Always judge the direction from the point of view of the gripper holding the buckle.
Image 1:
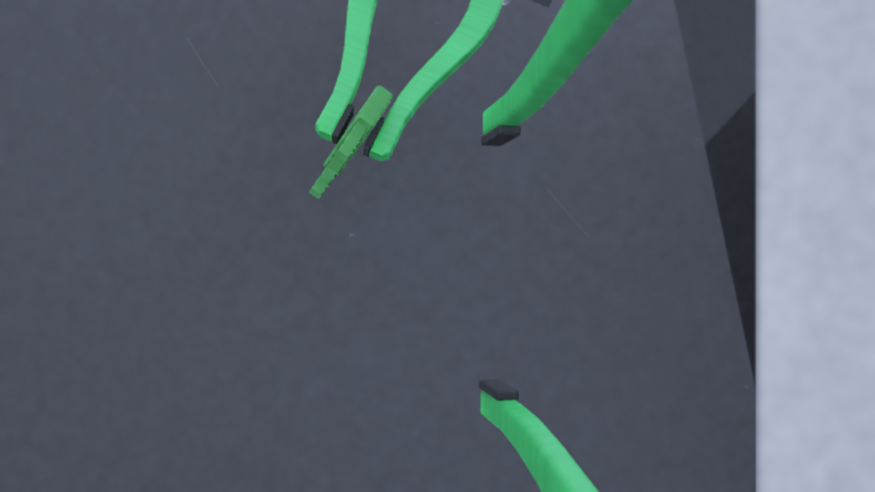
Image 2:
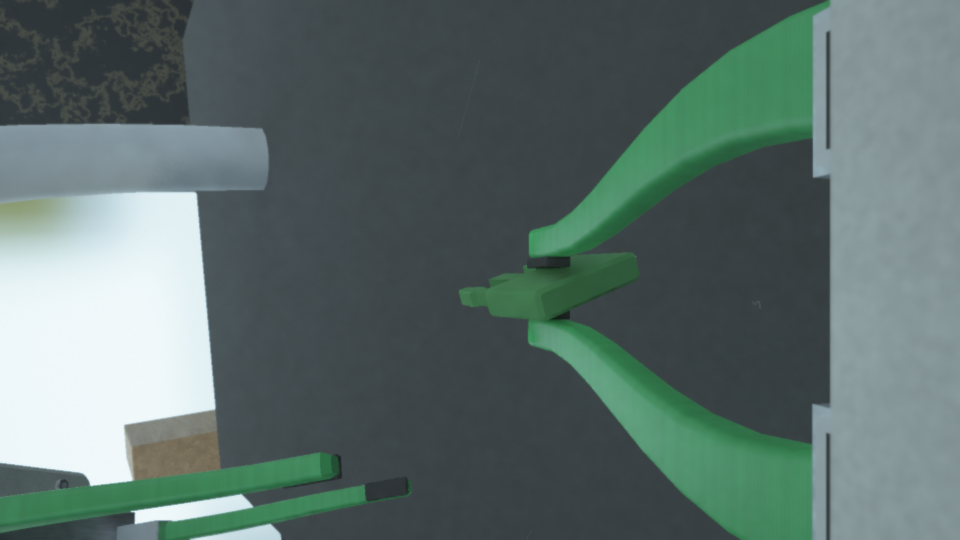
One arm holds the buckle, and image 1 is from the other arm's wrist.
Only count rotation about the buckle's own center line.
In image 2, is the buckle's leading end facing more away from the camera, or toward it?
away
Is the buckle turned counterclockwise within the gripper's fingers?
yes
